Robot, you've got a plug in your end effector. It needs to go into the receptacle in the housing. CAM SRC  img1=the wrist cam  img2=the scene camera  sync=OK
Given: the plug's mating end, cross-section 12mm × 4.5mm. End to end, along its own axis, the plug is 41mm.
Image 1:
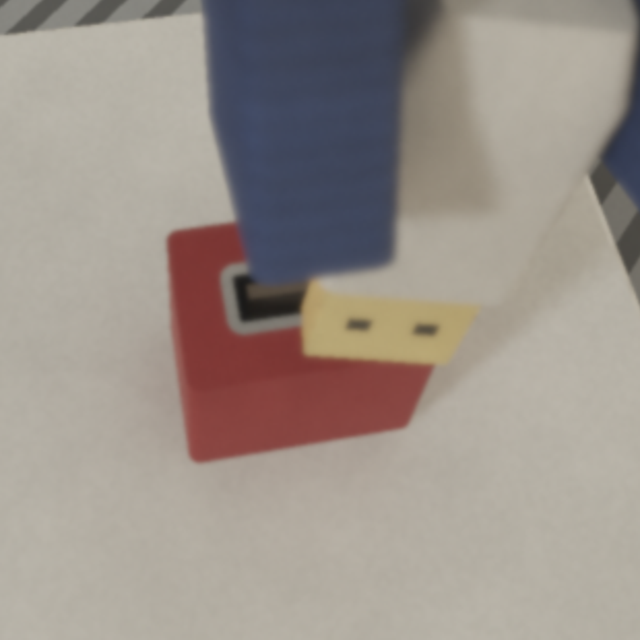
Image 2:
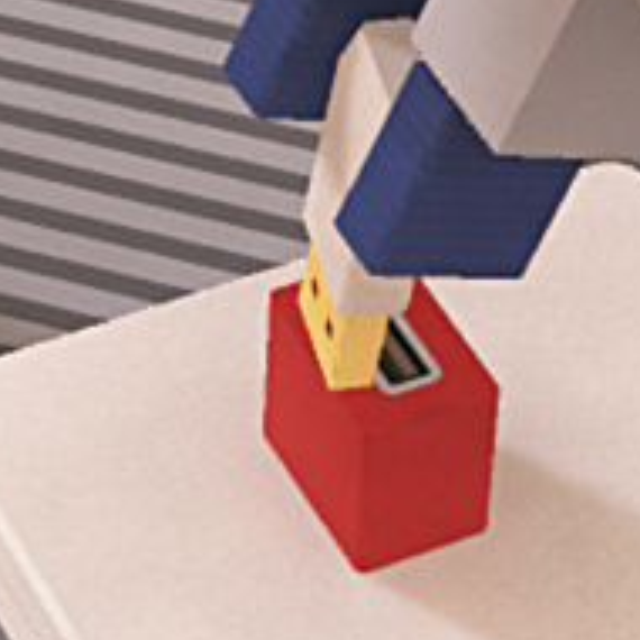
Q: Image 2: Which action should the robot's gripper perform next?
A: Swing the plug's back end 7° left and 4° farther from the camera, pivoting on its leading end. Roll it 11° counterclockwise, as seen from its back end. Shift the plug 4.9 mm right and 7.4 mm farther from the camera. Then guide it straight in.
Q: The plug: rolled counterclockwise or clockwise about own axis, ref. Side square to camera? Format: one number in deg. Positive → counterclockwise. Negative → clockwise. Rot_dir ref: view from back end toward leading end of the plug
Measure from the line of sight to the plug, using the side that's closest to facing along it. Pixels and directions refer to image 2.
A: 26
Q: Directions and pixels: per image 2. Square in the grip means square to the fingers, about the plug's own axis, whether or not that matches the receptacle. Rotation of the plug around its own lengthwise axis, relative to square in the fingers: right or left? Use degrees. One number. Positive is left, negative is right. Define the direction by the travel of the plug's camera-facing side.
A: 11
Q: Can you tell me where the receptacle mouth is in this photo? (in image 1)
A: (302, 289)
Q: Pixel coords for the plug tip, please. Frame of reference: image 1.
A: (374, 335)
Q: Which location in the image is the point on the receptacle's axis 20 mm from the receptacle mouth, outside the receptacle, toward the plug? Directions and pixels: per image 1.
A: (321, 177)
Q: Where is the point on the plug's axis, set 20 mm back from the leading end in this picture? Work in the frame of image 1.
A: (438, 198)
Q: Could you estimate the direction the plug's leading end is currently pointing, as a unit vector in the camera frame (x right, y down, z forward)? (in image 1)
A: [-0.15, 0.65, 0.74]
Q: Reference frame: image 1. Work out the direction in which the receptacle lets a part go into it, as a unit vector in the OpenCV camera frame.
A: [-0.05, 0.59, 0.81]
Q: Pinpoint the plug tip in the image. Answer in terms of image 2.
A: (334, 342)
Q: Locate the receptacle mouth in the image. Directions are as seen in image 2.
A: (383, 341)
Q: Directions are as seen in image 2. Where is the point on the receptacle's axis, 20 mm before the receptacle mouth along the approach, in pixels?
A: (393, 198)
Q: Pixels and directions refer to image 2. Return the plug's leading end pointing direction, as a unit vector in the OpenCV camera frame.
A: [-0.16, 0.67, 0.73]
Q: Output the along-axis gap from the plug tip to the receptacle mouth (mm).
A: 6.7
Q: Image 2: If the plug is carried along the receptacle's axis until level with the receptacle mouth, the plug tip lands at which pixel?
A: (331, 390)
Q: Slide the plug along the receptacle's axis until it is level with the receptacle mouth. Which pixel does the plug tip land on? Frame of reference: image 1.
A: (364, 366)
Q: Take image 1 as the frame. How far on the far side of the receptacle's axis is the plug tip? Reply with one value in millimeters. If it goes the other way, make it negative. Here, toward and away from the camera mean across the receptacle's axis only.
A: -5.6
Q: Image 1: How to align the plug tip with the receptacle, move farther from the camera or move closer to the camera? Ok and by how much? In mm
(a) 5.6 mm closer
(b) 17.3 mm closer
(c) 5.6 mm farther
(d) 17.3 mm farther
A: c
